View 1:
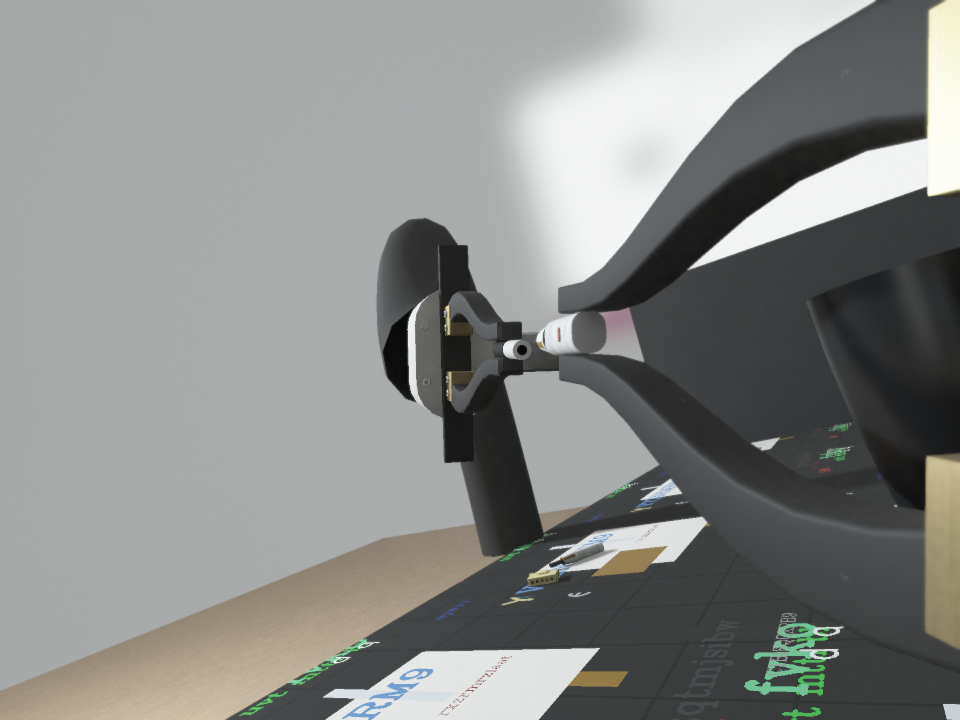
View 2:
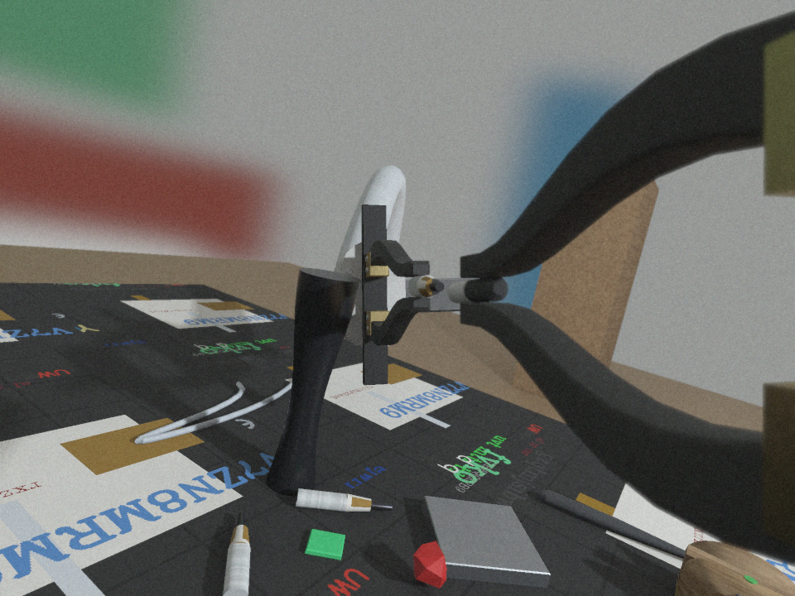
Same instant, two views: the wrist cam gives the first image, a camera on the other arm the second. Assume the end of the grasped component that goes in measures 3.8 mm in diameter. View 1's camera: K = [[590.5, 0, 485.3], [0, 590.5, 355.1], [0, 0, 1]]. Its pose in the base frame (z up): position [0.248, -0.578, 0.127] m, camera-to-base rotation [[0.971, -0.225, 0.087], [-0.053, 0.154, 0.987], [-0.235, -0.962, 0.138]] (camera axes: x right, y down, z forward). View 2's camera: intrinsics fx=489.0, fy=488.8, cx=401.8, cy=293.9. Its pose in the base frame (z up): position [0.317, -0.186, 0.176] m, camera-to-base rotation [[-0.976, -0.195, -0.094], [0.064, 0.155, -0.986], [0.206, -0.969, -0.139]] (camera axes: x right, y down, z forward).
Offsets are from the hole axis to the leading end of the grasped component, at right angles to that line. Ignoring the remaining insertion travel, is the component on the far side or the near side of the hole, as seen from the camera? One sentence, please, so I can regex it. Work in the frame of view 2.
It is on the far side.
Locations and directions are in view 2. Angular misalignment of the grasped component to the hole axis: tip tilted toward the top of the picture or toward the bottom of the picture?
down
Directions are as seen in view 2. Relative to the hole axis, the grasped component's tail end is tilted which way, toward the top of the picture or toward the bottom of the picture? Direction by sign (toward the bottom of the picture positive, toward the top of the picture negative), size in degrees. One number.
-2
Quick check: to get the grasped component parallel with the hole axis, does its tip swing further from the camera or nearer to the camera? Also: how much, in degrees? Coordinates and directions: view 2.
6 degrees further
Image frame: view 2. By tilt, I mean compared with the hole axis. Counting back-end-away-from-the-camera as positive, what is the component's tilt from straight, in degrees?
6 degrees
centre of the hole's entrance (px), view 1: x=522, y=350
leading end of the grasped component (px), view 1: x=538, y=341
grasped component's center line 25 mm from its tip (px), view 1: x=556, y=338
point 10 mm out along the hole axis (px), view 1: x=530, y=350
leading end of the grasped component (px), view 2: x=439, y=286
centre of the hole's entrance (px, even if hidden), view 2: x=457, y=292
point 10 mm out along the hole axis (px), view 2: x=448, y=293
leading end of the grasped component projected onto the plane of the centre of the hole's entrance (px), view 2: x=460, y=283
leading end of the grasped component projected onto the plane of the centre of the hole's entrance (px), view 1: x=519, y=341
